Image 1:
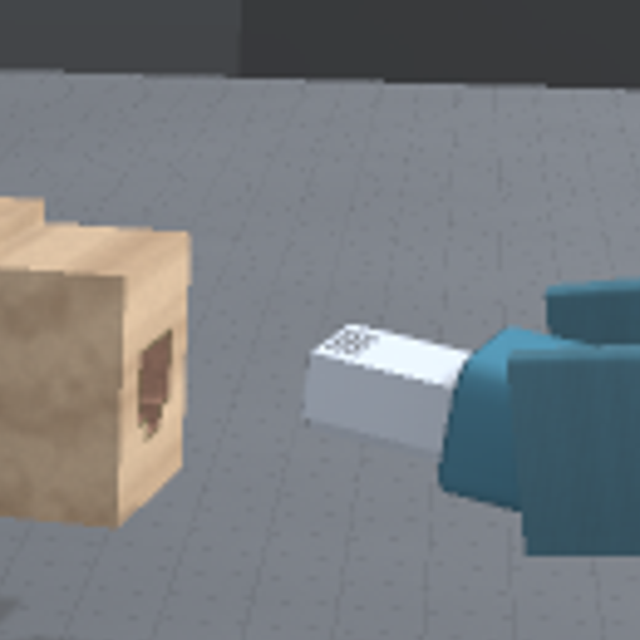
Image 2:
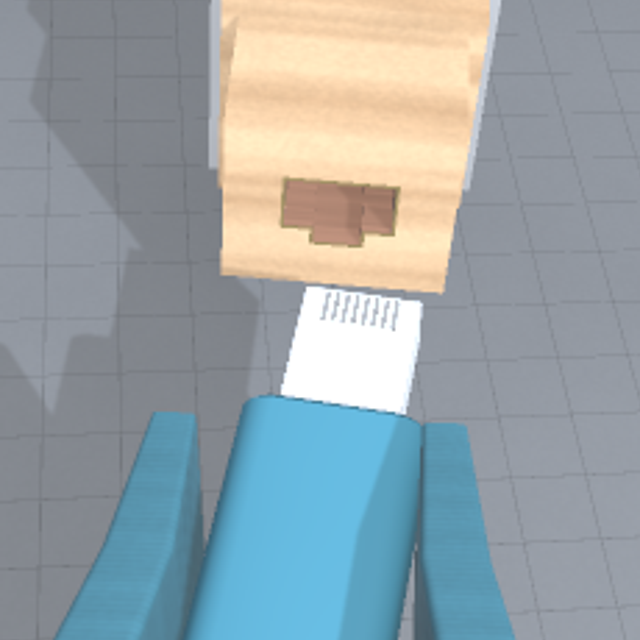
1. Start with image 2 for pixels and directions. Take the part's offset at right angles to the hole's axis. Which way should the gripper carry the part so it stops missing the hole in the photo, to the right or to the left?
It should carry it to the left.
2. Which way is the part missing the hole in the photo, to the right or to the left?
It's missing it to the right.
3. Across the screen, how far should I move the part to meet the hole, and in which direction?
3.3 mm to the left
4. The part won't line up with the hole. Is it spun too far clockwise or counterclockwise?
It's spun 4° too far counterclockwise.
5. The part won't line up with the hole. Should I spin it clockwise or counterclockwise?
Spin it 4° clockwise.
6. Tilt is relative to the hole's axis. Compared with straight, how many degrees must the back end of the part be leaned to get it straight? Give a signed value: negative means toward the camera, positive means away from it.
-8°
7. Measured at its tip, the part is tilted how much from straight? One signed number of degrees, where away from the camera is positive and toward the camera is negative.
-8°
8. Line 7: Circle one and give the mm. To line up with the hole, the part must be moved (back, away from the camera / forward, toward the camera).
Back, away from the camera, 1.4 mm
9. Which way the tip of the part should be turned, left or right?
It should be turned to the left.
